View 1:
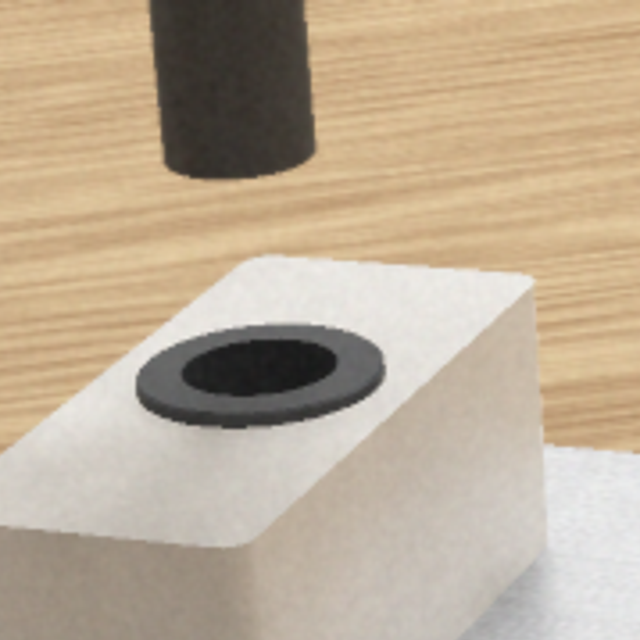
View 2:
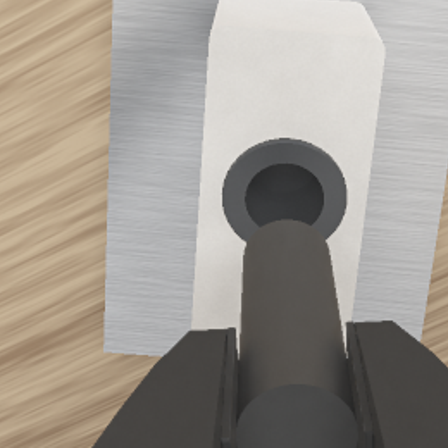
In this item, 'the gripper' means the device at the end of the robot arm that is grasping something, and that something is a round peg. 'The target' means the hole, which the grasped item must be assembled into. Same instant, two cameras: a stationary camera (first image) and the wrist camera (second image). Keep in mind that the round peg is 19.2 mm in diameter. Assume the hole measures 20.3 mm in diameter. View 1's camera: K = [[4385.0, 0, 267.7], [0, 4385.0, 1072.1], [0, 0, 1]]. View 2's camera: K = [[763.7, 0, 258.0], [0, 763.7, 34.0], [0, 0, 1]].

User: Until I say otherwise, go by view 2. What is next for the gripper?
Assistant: It's lined up and straight, so push it straight in.
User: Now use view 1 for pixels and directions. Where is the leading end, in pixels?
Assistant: (239, 155)
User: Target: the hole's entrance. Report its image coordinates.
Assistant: (259, 367)
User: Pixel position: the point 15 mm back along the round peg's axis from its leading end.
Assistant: (229, 37)
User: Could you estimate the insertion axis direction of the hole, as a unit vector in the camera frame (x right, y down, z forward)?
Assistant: [0.09, 0.87, 0.49]
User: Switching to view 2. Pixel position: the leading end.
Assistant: (286, 258)
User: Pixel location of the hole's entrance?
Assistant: (284, 199)
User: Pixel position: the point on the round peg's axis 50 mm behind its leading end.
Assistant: (296, 434)
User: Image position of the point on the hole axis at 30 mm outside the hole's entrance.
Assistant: (287, 265)
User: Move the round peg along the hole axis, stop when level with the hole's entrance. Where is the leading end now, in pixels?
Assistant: (283, 198)
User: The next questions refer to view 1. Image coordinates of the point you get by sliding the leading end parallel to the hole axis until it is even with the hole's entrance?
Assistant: (259, 366)
